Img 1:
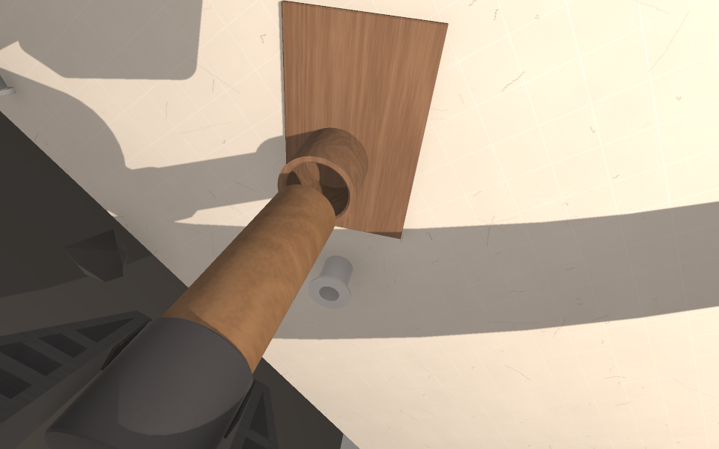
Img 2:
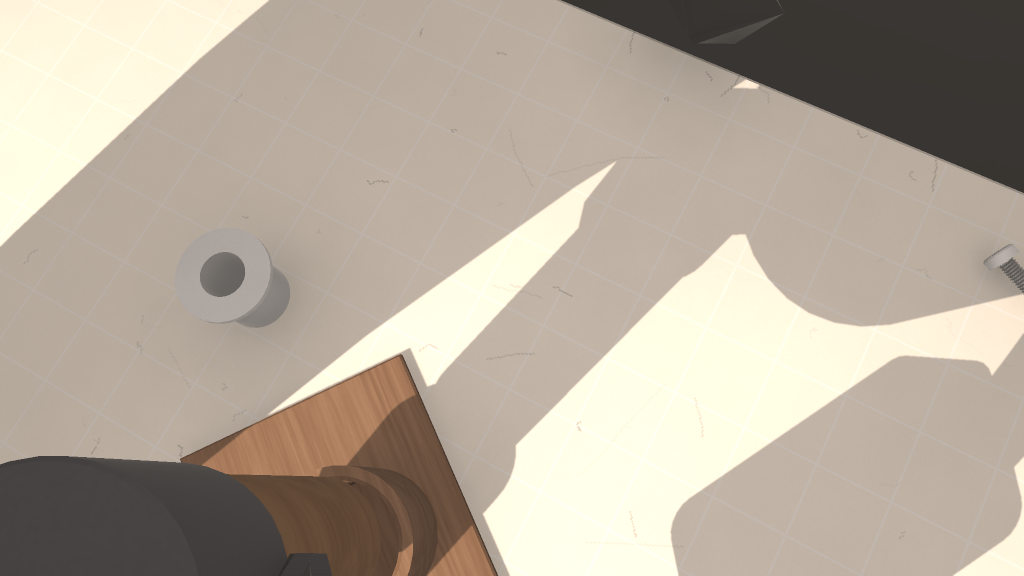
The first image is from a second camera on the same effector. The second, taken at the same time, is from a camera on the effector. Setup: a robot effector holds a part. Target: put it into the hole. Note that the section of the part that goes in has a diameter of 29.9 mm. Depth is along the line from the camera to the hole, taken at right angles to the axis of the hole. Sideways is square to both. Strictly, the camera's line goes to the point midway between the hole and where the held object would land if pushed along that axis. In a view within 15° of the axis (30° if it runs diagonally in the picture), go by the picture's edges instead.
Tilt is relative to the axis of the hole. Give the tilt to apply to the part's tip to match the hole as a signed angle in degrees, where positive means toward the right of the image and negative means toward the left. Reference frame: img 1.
-4°
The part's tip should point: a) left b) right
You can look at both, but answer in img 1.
a
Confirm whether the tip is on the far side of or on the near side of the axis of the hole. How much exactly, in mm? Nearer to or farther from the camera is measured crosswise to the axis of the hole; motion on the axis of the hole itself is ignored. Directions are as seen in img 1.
1.8 mm to the far side
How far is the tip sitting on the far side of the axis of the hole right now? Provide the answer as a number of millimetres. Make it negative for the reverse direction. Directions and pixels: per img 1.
1.8
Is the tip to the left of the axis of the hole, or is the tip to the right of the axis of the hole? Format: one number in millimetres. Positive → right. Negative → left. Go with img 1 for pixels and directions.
0.0
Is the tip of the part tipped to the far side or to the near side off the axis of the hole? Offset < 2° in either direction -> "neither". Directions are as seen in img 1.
neither
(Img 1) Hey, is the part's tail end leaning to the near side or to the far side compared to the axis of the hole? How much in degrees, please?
0°
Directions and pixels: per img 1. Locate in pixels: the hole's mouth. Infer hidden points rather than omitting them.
[316, 193]
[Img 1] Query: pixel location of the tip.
[305, 211]
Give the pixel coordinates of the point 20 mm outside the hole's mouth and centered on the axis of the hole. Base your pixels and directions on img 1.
[303, 216]
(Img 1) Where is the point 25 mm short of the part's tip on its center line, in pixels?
[282, 243]
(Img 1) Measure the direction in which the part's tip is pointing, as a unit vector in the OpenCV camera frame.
[0.25, -0.54, 0.80]
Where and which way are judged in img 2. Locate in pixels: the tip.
[317, 543]
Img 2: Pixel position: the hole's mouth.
[335, 546]
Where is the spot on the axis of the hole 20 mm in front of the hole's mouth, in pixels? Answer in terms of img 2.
[308, 553]
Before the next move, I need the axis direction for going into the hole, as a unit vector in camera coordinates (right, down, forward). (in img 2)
[0.07, 0.25, 0.97]
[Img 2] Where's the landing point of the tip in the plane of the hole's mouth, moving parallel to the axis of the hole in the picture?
[335, 538]
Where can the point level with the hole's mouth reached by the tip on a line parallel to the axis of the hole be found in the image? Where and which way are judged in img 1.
[314, 196]
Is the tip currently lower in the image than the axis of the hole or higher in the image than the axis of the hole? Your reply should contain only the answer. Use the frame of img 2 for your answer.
higher
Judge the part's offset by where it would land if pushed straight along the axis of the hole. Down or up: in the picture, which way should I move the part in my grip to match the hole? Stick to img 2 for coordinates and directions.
down
